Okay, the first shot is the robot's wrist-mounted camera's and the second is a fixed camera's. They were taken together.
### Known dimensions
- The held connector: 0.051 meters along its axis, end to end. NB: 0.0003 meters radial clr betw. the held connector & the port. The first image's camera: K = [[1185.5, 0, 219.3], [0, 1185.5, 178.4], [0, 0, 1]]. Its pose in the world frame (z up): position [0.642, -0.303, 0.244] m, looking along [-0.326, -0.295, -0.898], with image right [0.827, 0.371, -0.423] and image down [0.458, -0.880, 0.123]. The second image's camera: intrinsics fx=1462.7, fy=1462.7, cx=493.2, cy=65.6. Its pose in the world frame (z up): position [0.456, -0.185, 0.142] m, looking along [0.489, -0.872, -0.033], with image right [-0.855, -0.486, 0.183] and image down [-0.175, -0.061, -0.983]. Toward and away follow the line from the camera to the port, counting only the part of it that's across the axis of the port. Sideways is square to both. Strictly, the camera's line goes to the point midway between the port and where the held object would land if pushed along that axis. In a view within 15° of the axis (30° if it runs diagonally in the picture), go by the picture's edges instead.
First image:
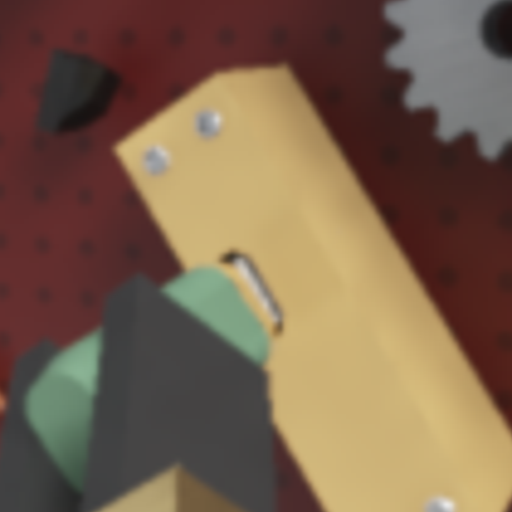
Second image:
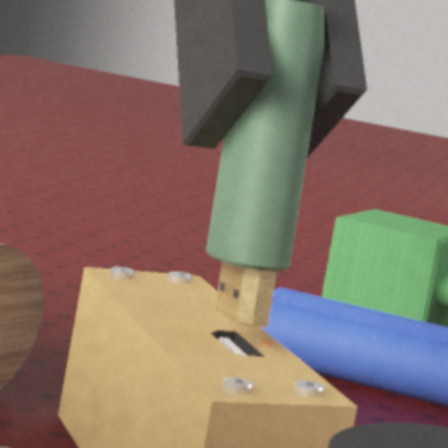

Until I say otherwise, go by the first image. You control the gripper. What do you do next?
Tilt the held connector's tail end 5° up in the image, pivoting on its tip. Move the held connector 1 mm up in the image. Then slide it straight in.
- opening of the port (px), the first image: [254, 292]
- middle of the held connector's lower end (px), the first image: [246, 302]
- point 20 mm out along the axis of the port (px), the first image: [195, 323]
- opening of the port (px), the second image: [235, 342]
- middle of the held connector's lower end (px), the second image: [238, 318]
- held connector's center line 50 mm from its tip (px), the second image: [286, 6]
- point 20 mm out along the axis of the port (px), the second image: [257, 218]
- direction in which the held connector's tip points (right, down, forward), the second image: [-0.15, 0.99, -0.04]
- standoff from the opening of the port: 4 mm
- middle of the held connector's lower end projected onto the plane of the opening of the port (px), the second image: [234, 341]
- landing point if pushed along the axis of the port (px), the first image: [256, 297]
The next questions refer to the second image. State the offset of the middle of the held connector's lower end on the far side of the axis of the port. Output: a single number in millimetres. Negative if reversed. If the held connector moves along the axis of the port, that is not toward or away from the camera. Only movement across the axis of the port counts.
1
